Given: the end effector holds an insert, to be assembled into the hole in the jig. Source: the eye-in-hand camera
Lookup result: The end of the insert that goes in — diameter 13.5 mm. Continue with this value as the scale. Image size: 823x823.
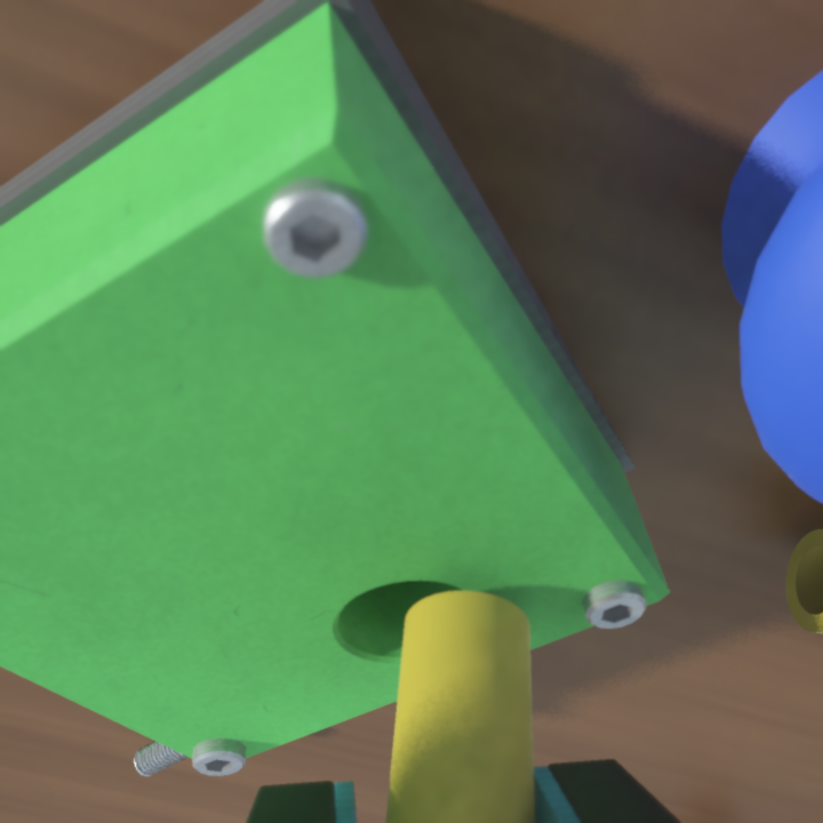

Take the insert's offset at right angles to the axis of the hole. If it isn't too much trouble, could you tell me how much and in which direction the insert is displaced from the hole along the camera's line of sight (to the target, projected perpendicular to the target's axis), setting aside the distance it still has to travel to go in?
1.7 mm toward the camera

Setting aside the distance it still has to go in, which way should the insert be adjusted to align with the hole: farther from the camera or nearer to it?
Farther

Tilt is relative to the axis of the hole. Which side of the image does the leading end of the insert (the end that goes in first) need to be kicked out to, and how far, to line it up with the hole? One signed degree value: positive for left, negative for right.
10.0°

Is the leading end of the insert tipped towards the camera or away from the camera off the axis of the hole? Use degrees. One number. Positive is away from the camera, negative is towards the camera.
1.2

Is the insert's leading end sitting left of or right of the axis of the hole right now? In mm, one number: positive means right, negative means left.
6.4

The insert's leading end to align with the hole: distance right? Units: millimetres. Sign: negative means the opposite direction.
-6.4
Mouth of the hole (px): (408, 624)
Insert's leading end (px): (467, 626)
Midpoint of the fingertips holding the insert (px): (443, 819)
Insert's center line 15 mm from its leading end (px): (462, 764)
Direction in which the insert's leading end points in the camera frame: [0.08, -0.69, 0.72]
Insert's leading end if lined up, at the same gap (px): (410, 643)
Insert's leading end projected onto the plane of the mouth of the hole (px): (463, 608)
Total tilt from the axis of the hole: 10.1 deg
